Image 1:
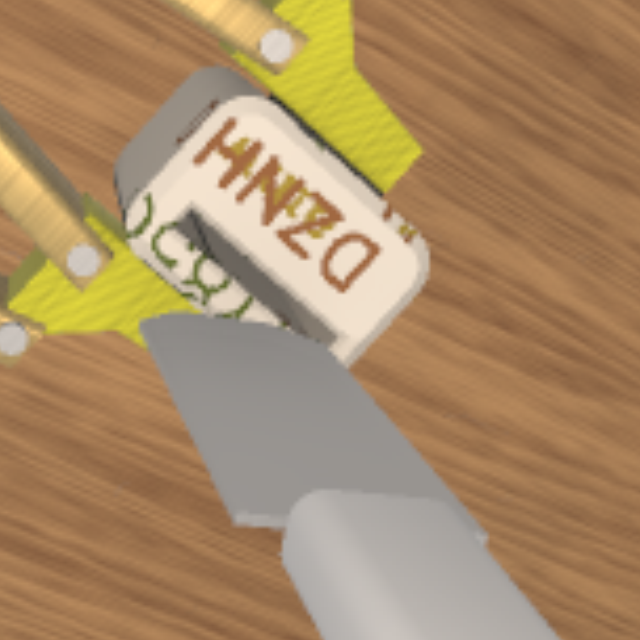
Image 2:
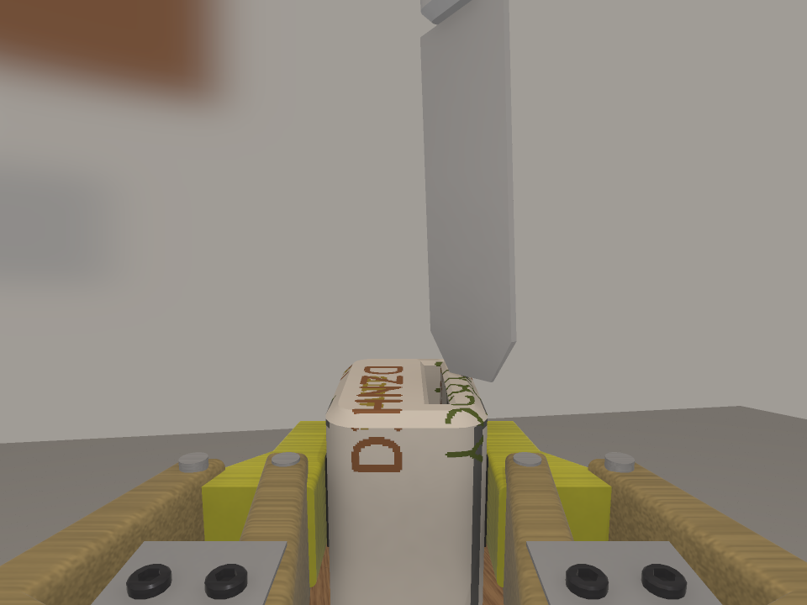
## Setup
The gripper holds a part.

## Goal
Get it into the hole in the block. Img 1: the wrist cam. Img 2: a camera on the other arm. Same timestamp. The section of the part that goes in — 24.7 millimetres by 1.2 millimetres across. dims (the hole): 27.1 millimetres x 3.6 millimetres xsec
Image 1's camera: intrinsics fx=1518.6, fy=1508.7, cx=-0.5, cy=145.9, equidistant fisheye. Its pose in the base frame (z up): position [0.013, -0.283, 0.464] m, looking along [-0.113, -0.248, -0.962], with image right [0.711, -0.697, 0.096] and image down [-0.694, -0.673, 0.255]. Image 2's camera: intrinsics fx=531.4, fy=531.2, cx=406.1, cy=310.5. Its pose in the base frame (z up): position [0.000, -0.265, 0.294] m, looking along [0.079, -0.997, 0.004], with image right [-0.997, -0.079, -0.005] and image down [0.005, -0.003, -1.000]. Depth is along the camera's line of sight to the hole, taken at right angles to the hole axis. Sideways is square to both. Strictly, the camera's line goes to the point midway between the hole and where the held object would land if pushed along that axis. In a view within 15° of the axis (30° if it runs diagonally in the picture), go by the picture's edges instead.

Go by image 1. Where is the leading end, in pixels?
(221, 318)

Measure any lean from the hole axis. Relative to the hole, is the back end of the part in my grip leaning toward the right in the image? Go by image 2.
No

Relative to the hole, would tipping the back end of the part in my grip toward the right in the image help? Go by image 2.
Yes

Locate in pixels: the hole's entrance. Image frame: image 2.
(435, 379)

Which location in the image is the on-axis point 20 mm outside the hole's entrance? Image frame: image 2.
(436, 276)

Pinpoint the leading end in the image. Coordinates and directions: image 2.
(470, 376)

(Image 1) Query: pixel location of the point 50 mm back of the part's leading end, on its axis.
(316, 459)

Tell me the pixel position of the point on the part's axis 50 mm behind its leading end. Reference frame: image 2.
(462, 110)

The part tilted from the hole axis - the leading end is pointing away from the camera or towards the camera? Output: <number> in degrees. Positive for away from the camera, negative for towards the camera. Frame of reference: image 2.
-5

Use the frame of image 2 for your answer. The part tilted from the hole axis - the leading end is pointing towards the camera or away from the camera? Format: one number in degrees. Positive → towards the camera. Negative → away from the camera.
+5

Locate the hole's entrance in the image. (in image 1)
(258, 284)

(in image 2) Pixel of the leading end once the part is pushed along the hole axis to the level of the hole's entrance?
(470, 380)

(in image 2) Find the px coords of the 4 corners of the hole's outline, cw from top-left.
(424, 361), (440, 361), (450, 402), (429, 402)

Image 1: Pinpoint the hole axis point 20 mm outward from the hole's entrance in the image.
(280, 324)

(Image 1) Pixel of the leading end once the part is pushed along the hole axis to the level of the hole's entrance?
(220, 317)

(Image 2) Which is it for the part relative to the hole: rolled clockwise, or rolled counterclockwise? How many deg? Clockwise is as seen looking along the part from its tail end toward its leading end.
Counterclockwise, 32°

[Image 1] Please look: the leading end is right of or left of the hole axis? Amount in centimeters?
Left, 0.65 cm

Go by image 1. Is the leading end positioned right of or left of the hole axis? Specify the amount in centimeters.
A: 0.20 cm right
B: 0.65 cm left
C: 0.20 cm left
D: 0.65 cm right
B
